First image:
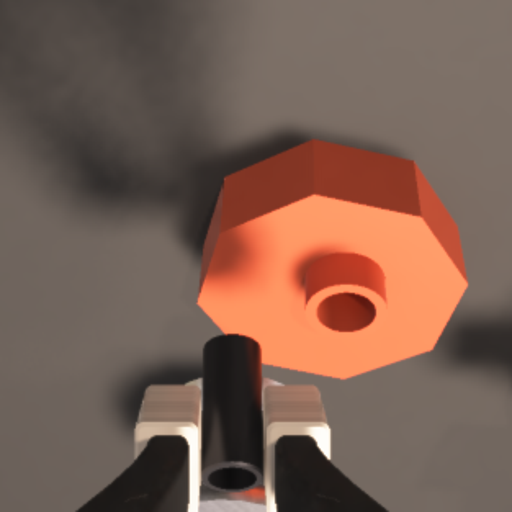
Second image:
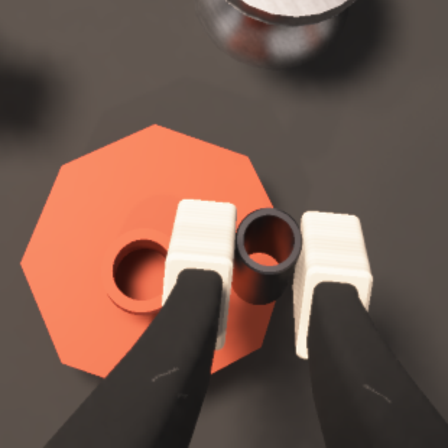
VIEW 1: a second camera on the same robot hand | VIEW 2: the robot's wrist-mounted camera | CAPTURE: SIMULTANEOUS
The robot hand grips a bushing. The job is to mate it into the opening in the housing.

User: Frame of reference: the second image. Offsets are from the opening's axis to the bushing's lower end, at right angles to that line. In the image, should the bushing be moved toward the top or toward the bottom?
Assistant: Top

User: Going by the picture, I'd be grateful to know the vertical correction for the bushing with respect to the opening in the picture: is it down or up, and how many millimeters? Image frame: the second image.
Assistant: Up, 2 mm

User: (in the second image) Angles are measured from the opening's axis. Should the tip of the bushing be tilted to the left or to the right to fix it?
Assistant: The tip should be tilted to the left.

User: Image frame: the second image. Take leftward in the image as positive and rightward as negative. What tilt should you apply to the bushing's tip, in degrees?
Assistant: 2.6°

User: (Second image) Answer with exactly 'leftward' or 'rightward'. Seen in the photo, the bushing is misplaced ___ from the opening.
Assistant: rightward

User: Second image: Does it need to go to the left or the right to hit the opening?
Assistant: left

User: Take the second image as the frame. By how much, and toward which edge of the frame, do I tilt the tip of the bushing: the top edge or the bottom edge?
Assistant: 6.8° toward the top edge
